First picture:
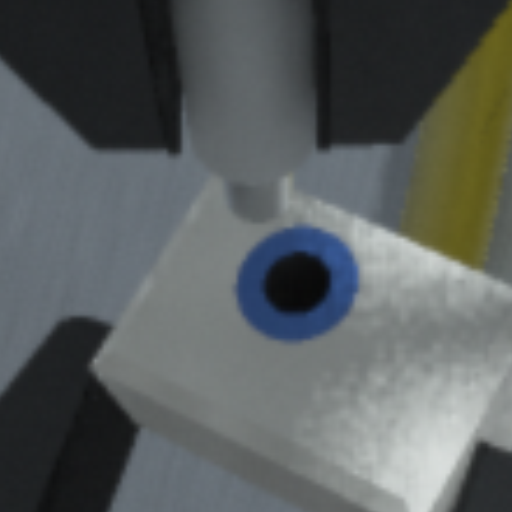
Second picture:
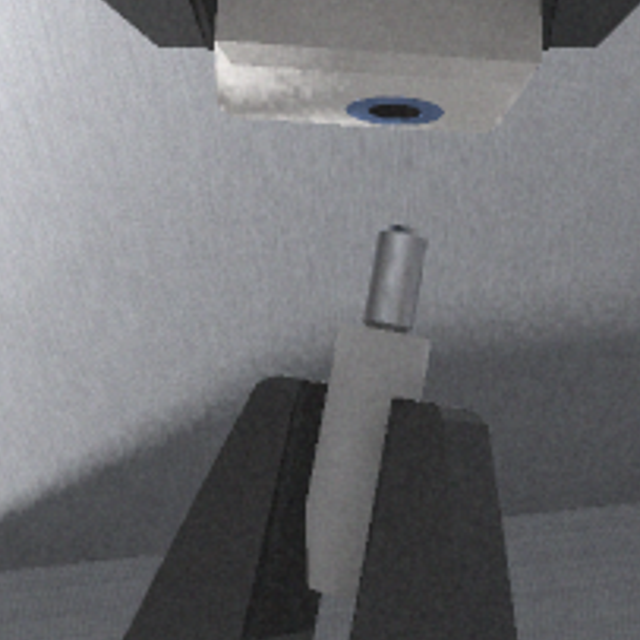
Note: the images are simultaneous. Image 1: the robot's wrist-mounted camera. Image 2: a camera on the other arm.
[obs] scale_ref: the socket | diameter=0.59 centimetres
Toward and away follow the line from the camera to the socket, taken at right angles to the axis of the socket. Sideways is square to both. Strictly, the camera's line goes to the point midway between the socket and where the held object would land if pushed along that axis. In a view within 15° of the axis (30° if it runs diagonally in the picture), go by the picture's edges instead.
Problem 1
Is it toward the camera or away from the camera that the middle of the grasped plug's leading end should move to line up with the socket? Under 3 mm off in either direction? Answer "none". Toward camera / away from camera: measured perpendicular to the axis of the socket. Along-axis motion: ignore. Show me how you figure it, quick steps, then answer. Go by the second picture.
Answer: The second picture: leading end at (404, 228), socket at (394, 111)
The first picture: leading end at (259, 197), socket at (297, 283)
Let g be the gap along the axis, d the offset away from the second picture's camera, and s the offset to the right in the second picture
s ≈ 1.4 mm
In the second picture it looks 12.4 mm out along the axis: 0.96 g + 0.29 d = 12.4
In the first picture it looks 0.3 mm across the axis (right is positive): 0.75 d - 0.66 s = 0.3
Solving: g = 12.4 mm, d = 1.6 mm
Final answer: none
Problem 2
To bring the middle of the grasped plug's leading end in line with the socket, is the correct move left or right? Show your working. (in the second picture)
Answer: Leading end at (404, 228), socket at (394, 111)
Gap along the axis ≈ 12.4 mm
Pushed straight in, it lands at (407, 116)
Its miss has a component of 13.2 px right
Scale that way ≈ 9.17 px/mm
Offset = 13.2 / 9.17 = 1.4 mm
Final answer: Left
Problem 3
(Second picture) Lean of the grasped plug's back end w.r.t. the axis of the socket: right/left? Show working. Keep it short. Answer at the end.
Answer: Leading end at (404, 228)
30 mm back along its center line: (352, 519)
If it were straight, that would be at (394, 525)
The difference has a component of 43.4 px left
At about 9.91 px/mm, that's 43.4 / 9.91 = 4.4 mm
Its back end leans asin(4.4 / 30) = 8° that way, so its leading end points right
Final answer: Left
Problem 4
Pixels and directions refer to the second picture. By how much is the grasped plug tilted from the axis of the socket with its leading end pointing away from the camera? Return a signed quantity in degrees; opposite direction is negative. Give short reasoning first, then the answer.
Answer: If it were straight, the grasped plug would be seen about 78° from end-on
It's seen about 84° from end-on
Its back end leans 84 - 78 = 6° away from the camera, so its leading end points toward the camera
Final answer: -6
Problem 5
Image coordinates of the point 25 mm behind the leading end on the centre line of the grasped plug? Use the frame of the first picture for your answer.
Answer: (244, 26)
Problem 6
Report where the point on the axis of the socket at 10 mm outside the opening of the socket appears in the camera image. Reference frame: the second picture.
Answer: (391, 202)
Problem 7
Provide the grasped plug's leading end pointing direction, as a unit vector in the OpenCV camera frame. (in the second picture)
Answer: [0.17, -0.96, 0.22]
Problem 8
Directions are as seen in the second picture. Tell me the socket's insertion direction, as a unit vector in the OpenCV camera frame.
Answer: [0.03, -0.95, 0.31]
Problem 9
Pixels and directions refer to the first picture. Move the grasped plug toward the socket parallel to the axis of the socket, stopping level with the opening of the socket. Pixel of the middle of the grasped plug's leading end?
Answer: (290, 260)
